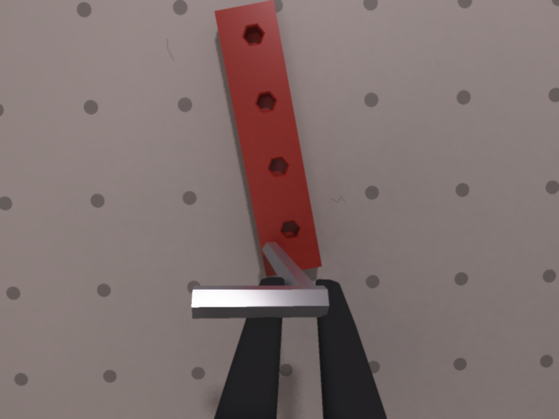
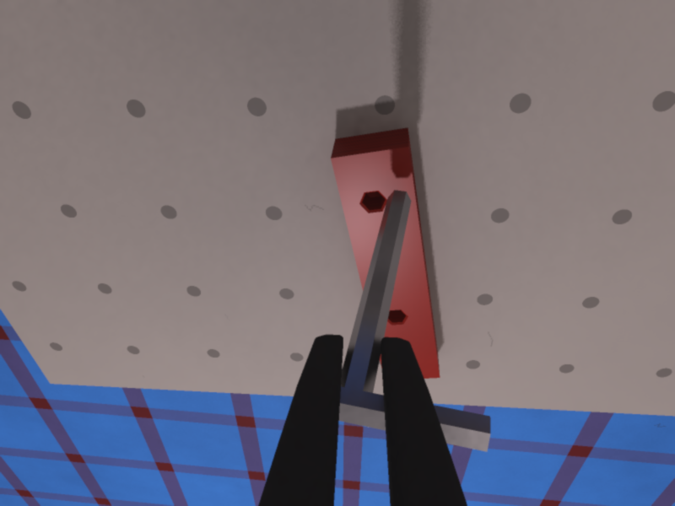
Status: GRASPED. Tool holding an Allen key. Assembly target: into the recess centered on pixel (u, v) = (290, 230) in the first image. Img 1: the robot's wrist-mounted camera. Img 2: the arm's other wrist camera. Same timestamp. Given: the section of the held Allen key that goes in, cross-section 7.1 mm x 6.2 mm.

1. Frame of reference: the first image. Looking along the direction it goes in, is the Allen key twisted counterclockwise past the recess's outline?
No.

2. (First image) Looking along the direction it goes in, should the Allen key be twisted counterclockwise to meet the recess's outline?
Yes.

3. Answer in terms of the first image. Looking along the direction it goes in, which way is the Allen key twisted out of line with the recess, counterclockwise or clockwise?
It's twisted 13° clockwise out of line.

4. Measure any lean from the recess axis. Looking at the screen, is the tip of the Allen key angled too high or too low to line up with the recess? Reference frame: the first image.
Too low

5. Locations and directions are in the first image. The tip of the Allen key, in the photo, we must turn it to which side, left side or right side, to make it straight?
right

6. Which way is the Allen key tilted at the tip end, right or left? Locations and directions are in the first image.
Left

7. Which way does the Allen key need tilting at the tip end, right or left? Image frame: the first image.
Right

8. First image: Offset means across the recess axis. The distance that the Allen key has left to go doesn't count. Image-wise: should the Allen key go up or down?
Up

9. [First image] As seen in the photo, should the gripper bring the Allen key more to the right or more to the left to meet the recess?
It should bring it more to the right.

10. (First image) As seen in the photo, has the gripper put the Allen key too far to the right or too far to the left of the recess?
It has put it too far to the left.
